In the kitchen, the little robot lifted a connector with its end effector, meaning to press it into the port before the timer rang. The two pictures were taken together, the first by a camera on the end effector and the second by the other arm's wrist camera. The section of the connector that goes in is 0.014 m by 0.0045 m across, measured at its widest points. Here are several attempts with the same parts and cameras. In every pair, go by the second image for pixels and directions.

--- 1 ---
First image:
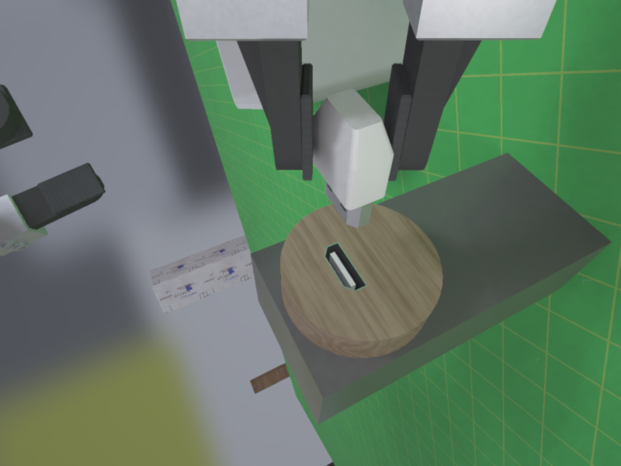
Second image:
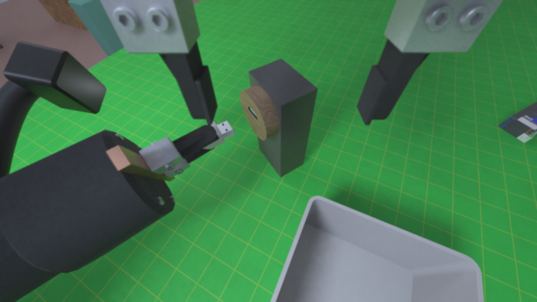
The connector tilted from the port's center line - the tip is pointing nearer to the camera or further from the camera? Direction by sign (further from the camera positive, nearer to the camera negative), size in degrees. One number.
+2
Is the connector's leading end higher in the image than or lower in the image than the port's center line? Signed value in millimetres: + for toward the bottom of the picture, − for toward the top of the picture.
+3
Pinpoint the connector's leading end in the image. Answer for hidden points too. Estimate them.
(230, 127)

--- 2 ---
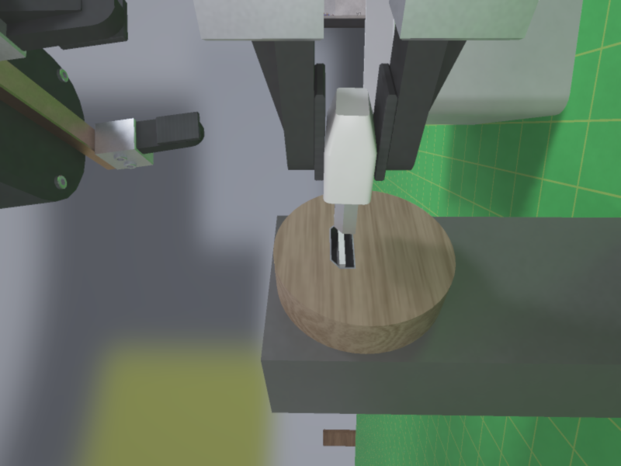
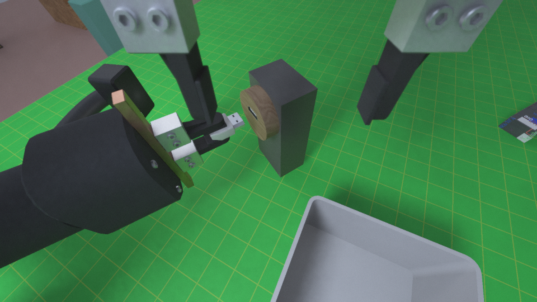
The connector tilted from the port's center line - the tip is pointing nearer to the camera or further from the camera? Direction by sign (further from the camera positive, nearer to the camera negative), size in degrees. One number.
0
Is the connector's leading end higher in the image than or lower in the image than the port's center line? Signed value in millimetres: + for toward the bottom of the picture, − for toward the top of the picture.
0
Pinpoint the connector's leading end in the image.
(240, 118)

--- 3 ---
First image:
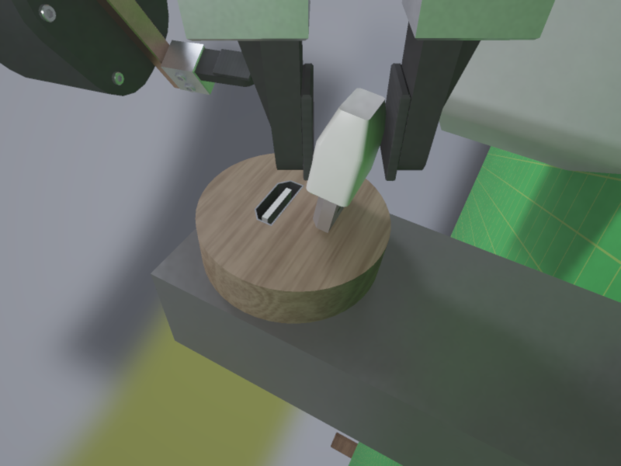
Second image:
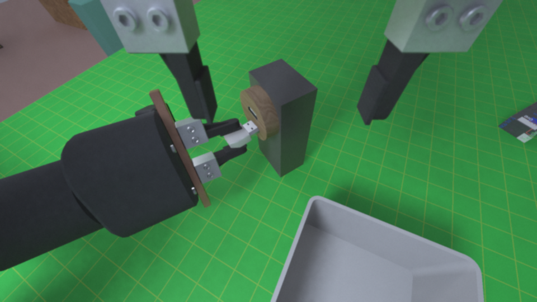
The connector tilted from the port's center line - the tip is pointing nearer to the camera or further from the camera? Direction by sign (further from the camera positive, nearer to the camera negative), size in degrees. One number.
-1
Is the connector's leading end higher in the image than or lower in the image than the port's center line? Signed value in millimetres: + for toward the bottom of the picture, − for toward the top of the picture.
+10
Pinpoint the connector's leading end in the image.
(254, 125)
